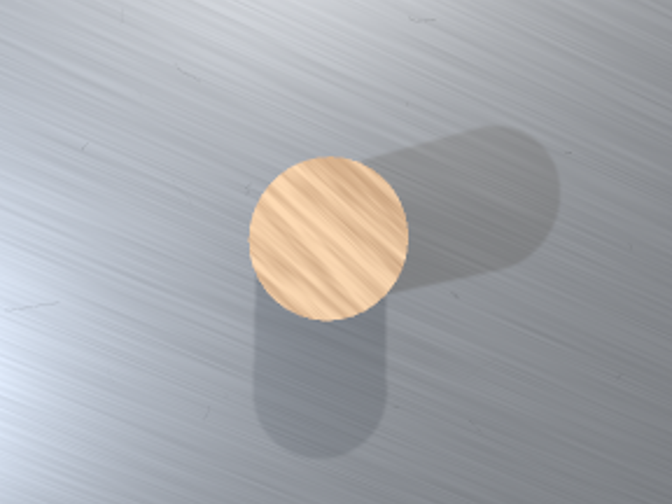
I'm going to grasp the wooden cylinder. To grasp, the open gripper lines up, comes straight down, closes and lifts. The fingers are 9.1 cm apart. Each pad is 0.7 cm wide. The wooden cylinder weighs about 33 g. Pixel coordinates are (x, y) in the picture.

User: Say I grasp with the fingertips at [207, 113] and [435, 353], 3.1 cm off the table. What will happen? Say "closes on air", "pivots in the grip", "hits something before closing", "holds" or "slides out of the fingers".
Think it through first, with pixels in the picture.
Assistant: Way in: clear.
The fingers overlap it by 0.8 cm from their tips.
Width at the pads: 4.1 cm
Once gripped, the pads press on it head-on.
Weight: about 33 g
Center of mass: [324, 241], 0.0 cm horizontally from the middle of where it's gripped
The pads can hold that.
Answer: holds
